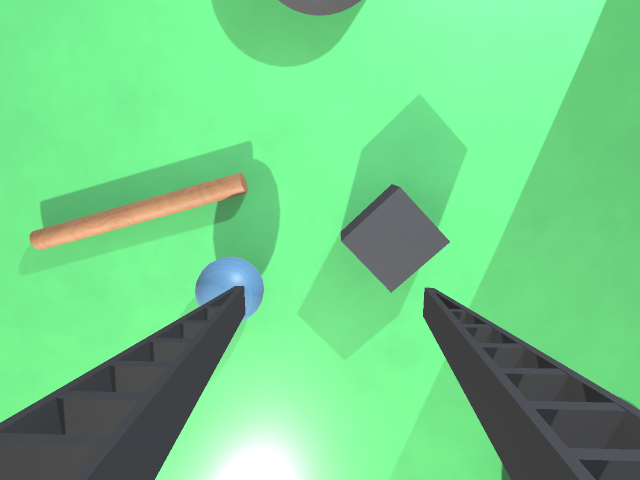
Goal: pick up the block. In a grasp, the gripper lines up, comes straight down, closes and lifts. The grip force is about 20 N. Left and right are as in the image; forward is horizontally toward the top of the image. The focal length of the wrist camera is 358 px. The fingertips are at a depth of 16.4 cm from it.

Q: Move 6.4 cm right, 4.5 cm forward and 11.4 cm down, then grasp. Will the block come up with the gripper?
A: No.

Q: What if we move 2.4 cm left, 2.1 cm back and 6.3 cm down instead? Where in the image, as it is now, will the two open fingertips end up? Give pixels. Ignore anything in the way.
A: [233, 293] and [359, 295]

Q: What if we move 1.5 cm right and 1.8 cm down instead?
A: [282, 287] and [445, 288]

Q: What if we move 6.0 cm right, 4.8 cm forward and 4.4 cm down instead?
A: [368, 188] and [521, 188]
